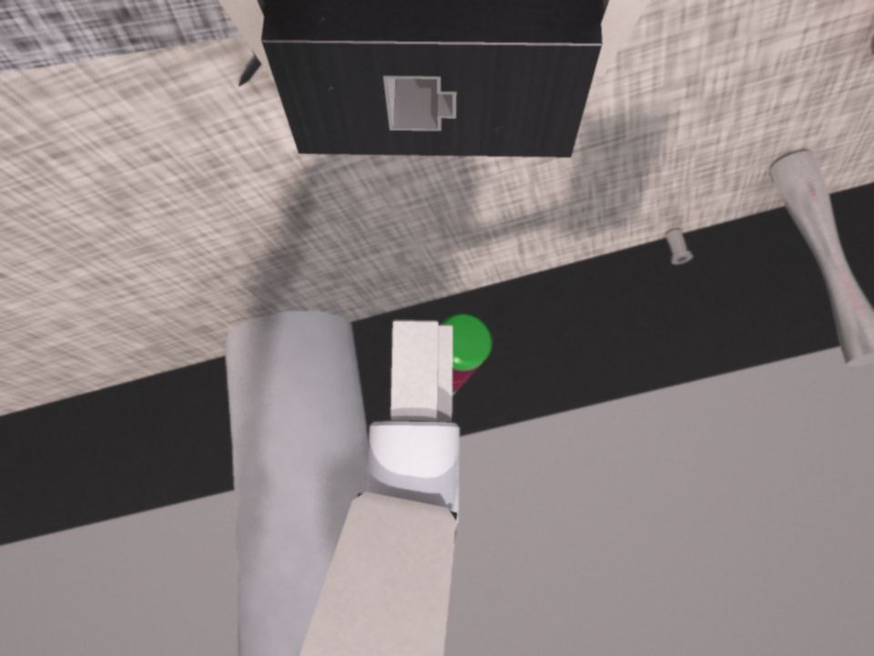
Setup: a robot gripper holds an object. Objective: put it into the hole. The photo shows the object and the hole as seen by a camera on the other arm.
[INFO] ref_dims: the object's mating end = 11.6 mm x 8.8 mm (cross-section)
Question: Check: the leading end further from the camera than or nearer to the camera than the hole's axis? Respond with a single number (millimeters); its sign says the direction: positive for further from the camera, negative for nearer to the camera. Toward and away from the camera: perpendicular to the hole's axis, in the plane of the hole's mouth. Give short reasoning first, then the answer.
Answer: Leading end at (417, 326), hole at (413, 104)
Gap along the axis ≈ 27.7 mm
Pushed straight in, it lands at (422, 170)
Its miss has a component of 65.4 px further from the camera
Scale that way ≈ 3.61 px/mm
Offset = 65.4 / 3.61 = 18.1 mm
Answer: +18.1

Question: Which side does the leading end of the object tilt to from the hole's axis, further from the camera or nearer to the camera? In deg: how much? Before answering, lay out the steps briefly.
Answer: Leading end at (417, 326)
20 mm back along its center line: (414, 457)
If it were straight, that would be at (412, 455)
The difference has a component of 4.1 px further from the camera
At about 1.21 px/mm, that's 4.1 / 1.21 = 3.4 mm
Its tail end leans asin(3.4 / 20) = 10° that way, so its leading end points nearer to the camera
Answer: nearer, 10°

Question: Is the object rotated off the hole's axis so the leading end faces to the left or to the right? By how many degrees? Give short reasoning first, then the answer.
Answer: Leading end at (417, 326)
20 mm back along its center line: (414, 457)
If it were straight, that would be at (412, 455)
The difference has a component of 2.3 px to the right
At about 6.73 px/mm, that's 2.3 / 6.73 = 0.3 mm
Its tail end leans asin(0.3 / 20) = 1° that way, so its leading end points to the left
Answer: left, 1°
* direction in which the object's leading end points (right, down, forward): [0.01, -0.99, 0.17]
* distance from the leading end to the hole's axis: 18.2 mm
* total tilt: 10°
